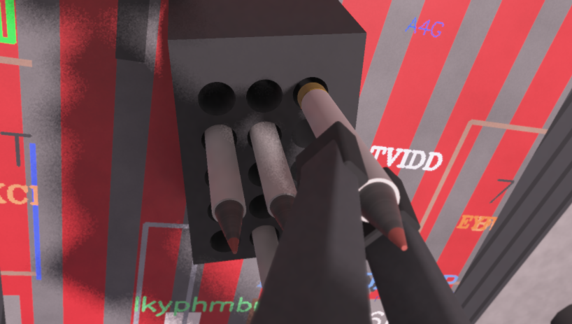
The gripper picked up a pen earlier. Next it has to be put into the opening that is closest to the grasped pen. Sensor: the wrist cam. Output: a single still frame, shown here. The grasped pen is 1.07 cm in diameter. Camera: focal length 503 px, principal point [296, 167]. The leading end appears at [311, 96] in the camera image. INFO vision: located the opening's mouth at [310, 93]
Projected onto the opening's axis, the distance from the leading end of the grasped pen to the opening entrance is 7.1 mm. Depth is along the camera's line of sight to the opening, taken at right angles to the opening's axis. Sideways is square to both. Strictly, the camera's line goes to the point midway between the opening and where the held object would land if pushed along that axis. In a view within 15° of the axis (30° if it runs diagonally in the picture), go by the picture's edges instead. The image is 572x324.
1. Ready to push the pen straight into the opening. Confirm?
Not yet. Tilt the pen's back end 11.0° to the far side, pivoting on its leading end. Shift the pen 3 mm to the far side. Then push it straight in.
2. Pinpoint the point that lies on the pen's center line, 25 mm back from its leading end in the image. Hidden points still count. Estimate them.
[325, 118]
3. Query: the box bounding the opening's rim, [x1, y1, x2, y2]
[292, 76, 328, 109]
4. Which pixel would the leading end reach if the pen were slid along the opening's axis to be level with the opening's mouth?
[307, 87]
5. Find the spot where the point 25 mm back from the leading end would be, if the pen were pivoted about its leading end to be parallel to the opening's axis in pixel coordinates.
[328, 131]
